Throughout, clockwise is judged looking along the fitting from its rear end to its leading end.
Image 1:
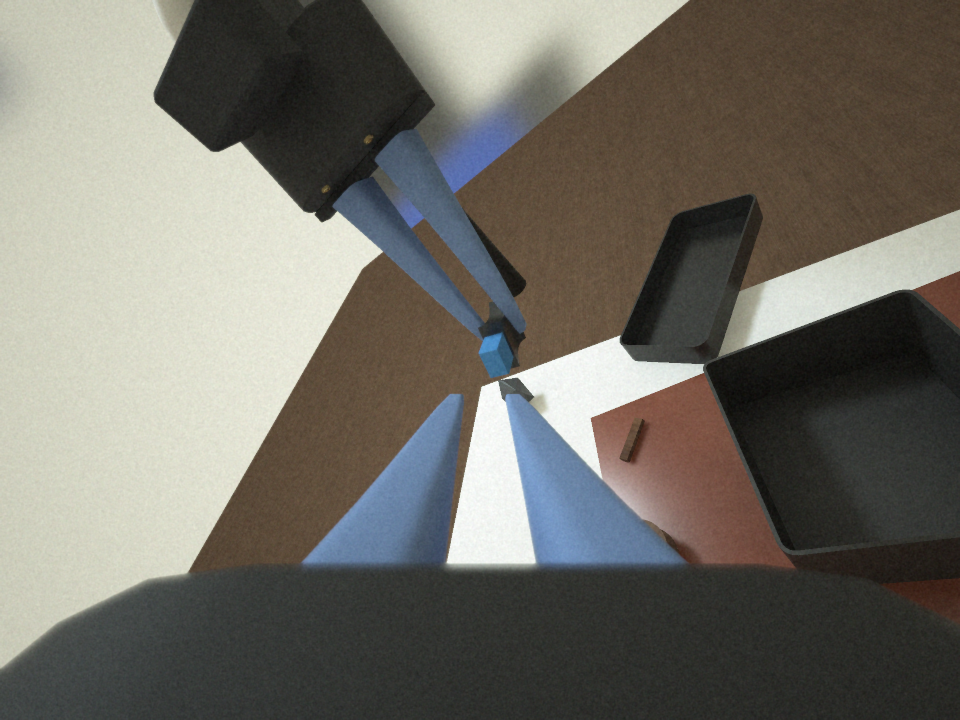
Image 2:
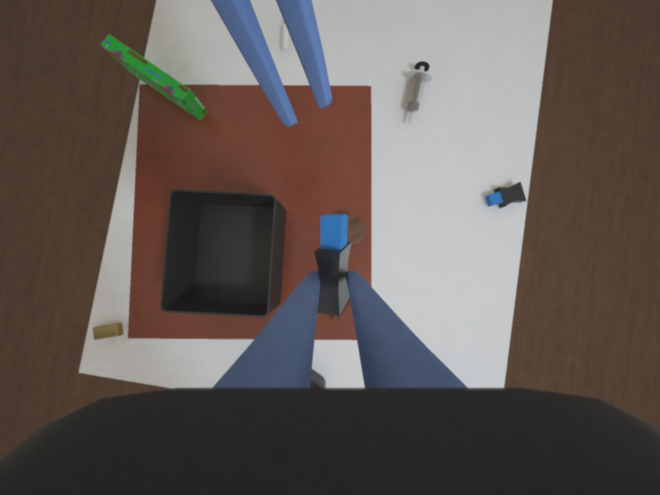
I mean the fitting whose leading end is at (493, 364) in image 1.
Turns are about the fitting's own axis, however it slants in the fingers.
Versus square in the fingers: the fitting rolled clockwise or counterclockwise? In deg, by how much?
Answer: Counterclockwise, 15°
